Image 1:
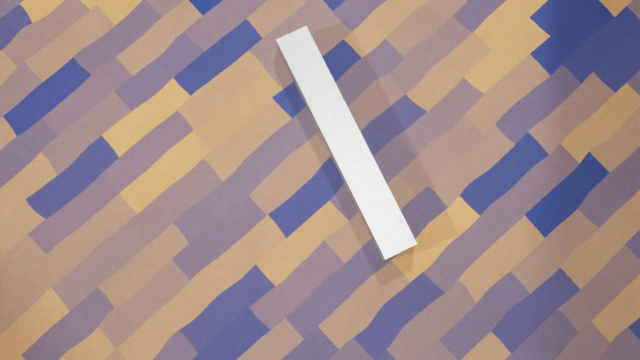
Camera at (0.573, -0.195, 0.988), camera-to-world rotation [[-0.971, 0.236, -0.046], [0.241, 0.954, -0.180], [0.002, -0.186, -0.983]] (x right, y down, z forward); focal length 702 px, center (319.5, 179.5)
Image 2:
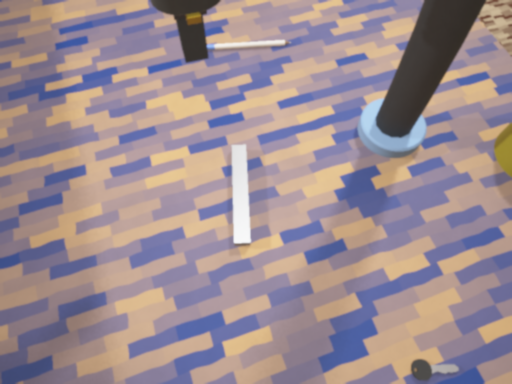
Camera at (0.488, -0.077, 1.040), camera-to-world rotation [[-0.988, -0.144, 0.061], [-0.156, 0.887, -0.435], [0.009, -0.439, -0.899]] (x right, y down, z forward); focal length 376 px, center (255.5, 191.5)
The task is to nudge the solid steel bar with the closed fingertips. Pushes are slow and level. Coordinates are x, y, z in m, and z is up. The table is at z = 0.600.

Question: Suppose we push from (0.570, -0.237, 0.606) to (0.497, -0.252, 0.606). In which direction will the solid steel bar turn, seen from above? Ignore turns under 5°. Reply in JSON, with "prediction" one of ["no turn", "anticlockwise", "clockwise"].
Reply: {"prediction": "anticlockwise"}
